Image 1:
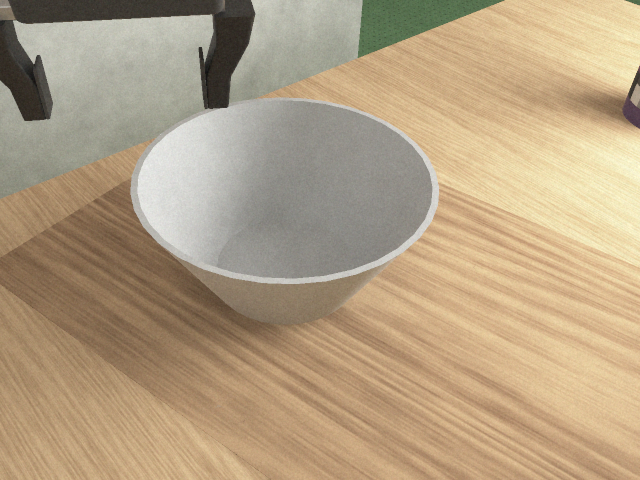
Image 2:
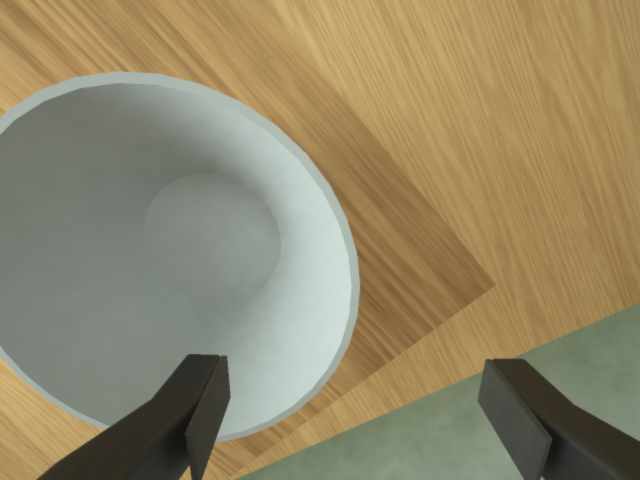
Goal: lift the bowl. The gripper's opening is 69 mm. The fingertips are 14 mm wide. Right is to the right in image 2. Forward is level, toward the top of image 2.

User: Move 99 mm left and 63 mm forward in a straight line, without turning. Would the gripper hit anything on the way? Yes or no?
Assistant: No
